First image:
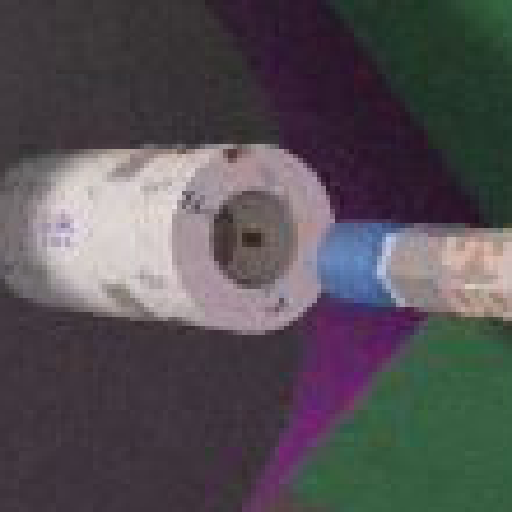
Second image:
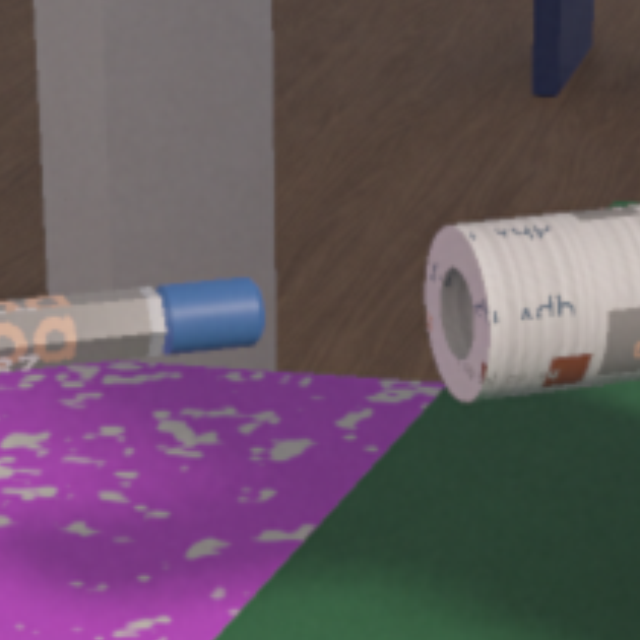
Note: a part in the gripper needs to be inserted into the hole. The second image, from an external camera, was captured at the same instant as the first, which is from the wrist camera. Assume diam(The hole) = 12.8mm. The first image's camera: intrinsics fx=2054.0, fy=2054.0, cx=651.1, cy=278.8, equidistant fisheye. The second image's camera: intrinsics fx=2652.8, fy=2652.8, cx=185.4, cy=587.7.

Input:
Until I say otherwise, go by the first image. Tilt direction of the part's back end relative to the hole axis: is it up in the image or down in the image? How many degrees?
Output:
0 degrees
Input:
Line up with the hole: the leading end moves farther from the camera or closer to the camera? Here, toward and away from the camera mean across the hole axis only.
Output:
farther
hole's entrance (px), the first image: x=254, y=238
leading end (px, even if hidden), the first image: x=346, y=260
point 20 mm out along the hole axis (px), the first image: x=334, y=242
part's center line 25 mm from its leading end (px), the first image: x=467, y=269
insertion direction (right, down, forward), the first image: [-0.64, -0.04, 0.77]
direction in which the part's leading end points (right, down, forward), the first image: [-0.63, -0.05, 0.77]
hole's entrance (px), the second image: x=456, y=313
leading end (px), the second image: x=256, y=310
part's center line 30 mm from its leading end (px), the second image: x=38, y=333
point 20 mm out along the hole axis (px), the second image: x=319, y=329
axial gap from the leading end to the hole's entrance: 29.2 mm
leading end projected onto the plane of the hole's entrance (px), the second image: x=460, y=287
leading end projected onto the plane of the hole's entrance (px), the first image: x=227, y=253
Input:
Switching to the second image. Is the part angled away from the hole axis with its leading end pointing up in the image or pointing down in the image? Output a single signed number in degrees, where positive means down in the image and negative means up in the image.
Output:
1
